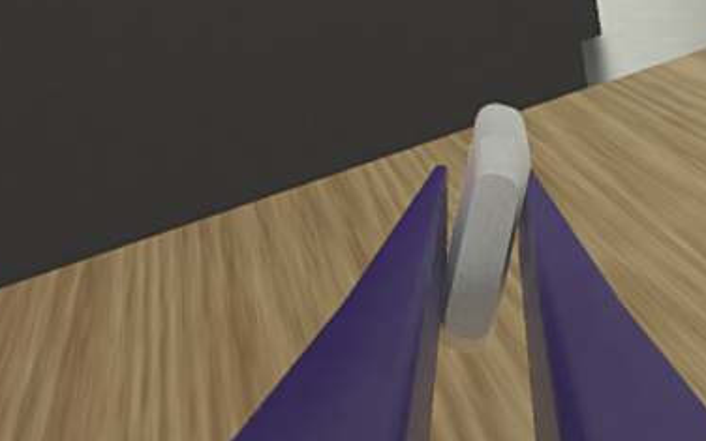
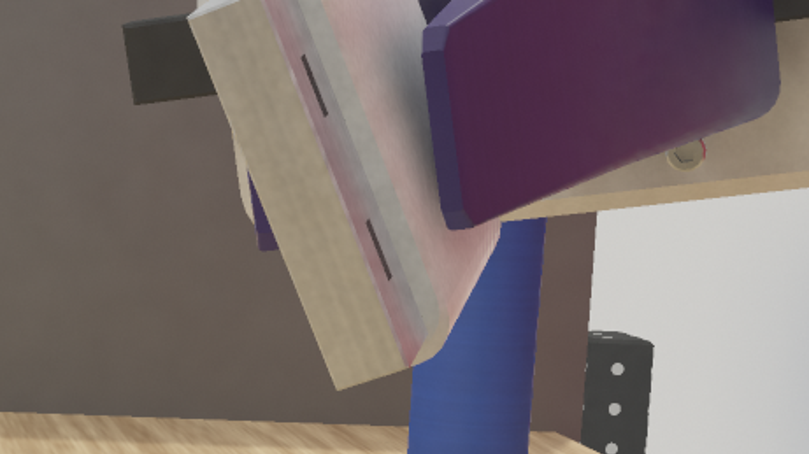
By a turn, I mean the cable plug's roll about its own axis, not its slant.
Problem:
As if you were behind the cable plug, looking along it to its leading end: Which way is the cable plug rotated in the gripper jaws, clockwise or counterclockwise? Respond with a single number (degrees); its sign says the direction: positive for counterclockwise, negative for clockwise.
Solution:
-13

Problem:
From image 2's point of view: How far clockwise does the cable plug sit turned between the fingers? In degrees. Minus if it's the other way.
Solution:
-13

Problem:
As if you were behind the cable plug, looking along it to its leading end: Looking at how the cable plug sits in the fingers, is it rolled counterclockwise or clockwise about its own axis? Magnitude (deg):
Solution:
Clockwise, 13°
